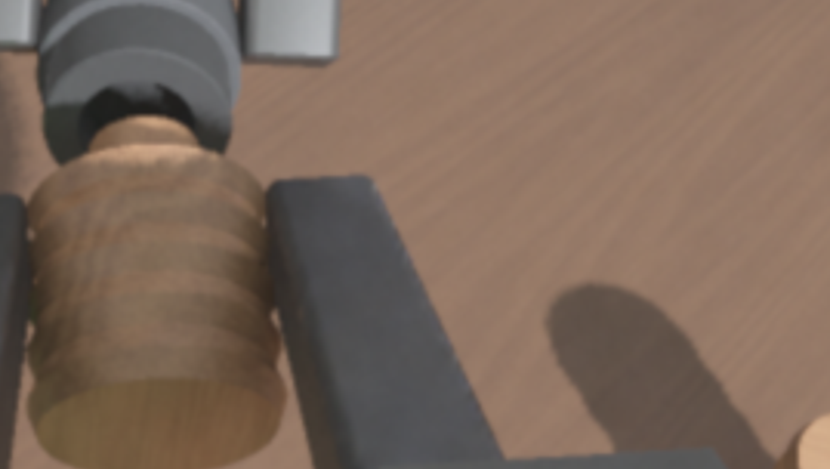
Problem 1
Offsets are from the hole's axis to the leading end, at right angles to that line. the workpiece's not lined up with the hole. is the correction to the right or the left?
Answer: to the left
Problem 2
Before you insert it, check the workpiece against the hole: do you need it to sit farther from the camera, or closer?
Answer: Farther
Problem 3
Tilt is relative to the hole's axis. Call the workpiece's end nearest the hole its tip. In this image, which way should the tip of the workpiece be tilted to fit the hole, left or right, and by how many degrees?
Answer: Right, 4 degrees
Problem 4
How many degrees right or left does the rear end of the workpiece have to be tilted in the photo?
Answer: 4° left.
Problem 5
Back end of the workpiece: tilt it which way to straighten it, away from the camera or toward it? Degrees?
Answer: Toward the camera, 17°
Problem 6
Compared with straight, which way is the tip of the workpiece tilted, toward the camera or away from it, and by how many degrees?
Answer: Toward the camera, 17°
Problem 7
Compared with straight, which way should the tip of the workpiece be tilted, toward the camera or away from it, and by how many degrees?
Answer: Away from the camera, 17°
